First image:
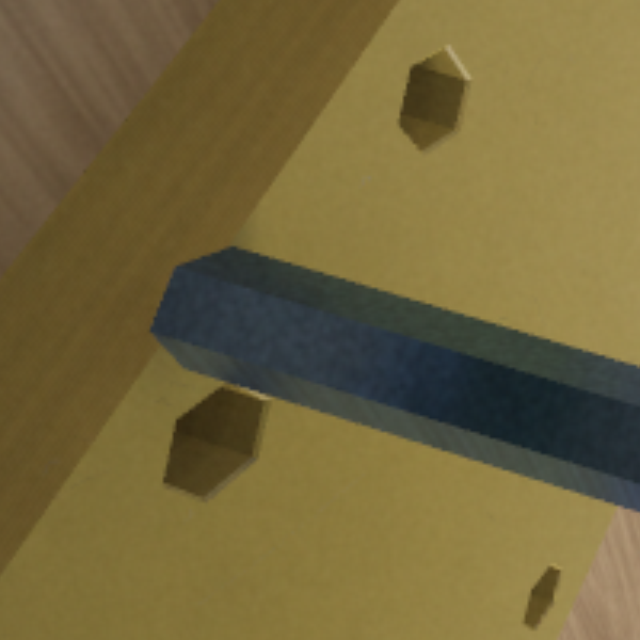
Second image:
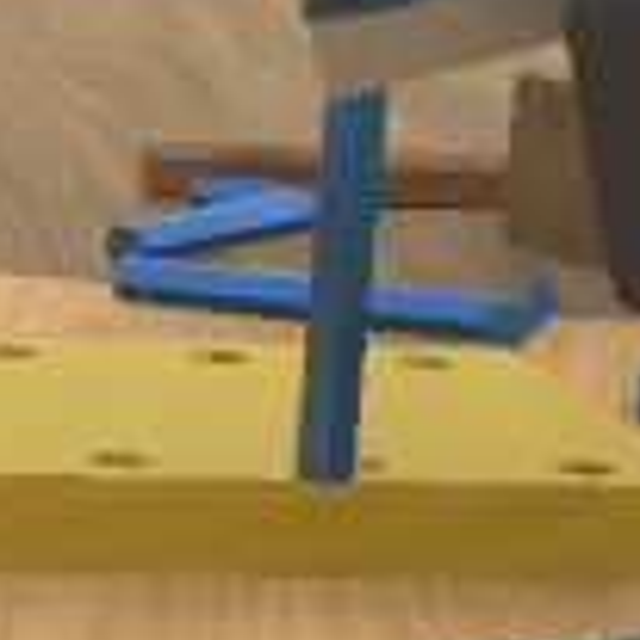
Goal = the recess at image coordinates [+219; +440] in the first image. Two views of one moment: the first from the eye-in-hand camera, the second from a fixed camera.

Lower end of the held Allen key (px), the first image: [202, 304]
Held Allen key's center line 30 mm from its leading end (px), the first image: [597, 425]
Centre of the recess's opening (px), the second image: [356, 463]
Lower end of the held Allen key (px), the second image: [323, 476]
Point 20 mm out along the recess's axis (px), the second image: [368, 317]
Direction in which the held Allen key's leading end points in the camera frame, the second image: [-0.08, 0.97, 0.25]
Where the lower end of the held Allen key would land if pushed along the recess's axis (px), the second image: [323, 478]
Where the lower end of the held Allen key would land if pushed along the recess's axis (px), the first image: [198, 303]

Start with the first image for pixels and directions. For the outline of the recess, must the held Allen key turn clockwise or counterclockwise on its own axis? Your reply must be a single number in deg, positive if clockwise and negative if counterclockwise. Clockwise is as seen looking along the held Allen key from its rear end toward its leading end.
-13

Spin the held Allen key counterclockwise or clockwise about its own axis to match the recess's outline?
Counterclockwise

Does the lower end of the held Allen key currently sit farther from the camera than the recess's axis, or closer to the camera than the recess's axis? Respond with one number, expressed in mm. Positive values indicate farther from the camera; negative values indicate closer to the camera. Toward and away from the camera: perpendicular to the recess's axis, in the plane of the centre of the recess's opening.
-8.3

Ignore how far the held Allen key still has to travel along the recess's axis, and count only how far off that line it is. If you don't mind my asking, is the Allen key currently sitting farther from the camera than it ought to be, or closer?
closer

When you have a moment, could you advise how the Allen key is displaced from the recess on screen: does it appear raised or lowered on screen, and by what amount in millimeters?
Raised, 8.5 mm

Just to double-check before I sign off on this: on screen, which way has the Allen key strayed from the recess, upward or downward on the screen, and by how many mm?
Upward, 8.5 mm

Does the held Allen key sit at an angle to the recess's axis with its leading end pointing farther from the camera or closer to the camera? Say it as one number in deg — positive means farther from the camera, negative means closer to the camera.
2

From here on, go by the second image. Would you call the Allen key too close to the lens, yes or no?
Yes

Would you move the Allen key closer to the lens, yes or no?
No
